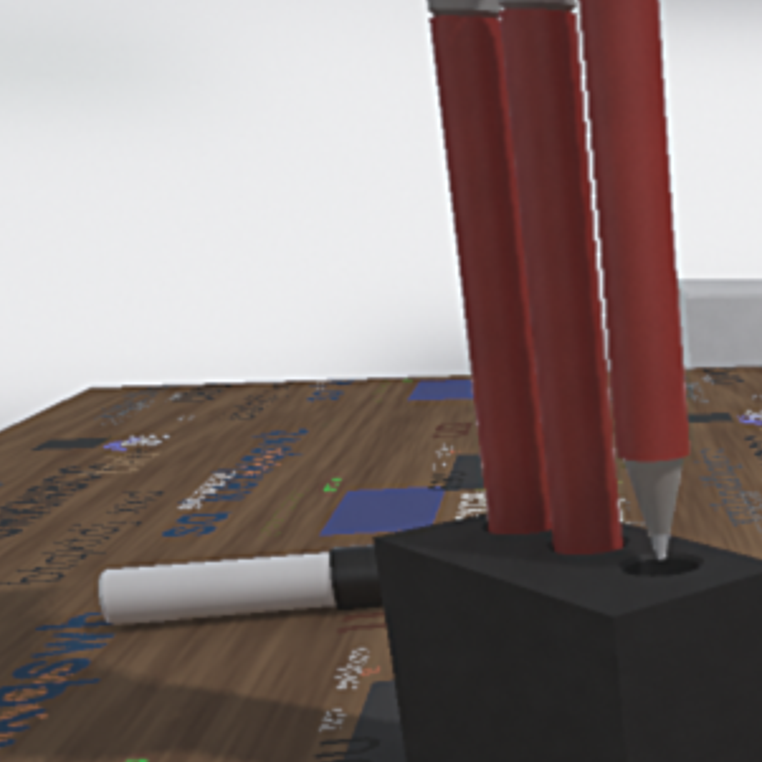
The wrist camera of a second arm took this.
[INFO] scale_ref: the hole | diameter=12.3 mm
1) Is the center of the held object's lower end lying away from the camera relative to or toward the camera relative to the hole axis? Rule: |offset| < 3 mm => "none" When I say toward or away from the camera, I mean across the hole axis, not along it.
none

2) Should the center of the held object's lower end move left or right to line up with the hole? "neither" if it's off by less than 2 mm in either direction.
neither
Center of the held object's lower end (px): [661, 558]
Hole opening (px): [661, 564]
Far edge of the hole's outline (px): [660, 553]
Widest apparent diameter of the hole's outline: 77 px
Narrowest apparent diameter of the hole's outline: 21 px
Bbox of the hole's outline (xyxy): [622, 553, 699, 575]
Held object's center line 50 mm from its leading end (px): [636, 236]
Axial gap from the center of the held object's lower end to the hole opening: 1.1 mm
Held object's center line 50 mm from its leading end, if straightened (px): [637, 236]
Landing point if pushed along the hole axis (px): [661, 564]
